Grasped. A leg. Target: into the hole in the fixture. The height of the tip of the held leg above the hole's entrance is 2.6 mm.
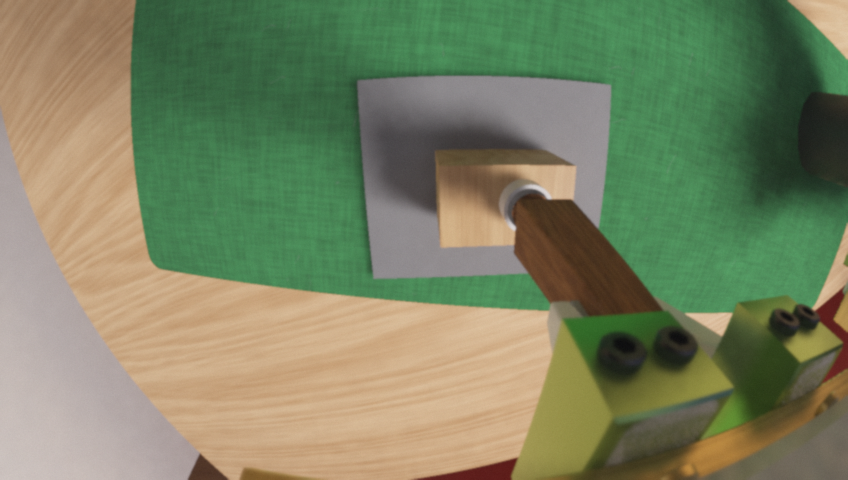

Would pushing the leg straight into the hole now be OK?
Yes. It's lined up and straight, so push it straight in.
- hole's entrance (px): [529, 209]
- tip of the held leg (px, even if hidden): [530, 212]
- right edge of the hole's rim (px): [549, 210]
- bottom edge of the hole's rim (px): [526, 230]
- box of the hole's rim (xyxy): [507, 188, 549, 230]
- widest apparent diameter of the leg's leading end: 37 px
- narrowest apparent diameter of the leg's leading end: 33 px
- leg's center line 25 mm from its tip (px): [551, 237]
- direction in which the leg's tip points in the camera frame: [0.00, -0.40, 0.92]
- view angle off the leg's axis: 25°
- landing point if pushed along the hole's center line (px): [529, 209]
